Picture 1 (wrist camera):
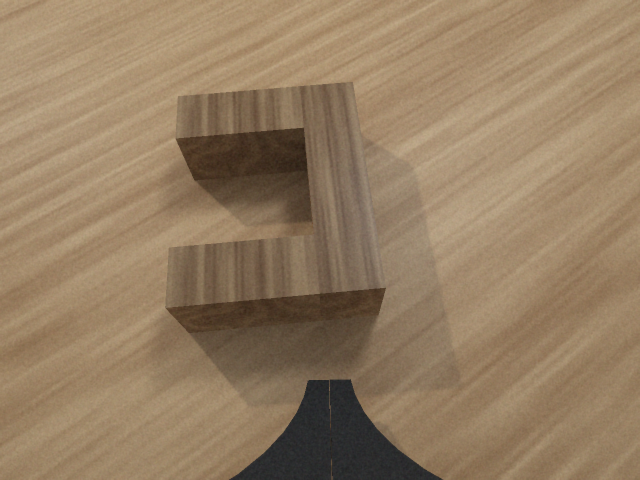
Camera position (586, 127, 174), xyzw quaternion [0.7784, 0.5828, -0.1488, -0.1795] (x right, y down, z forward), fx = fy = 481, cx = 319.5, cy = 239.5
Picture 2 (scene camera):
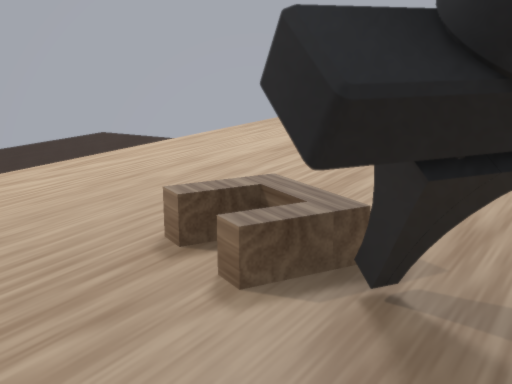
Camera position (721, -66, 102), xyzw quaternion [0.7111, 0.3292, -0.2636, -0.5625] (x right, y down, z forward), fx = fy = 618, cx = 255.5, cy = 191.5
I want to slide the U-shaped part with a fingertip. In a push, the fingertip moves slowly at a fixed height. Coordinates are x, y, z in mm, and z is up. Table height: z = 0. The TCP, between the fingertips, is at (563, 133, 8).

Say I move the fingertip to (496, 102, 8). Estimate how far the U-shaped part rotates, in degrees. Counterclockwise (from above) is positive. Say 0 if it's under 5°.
-29
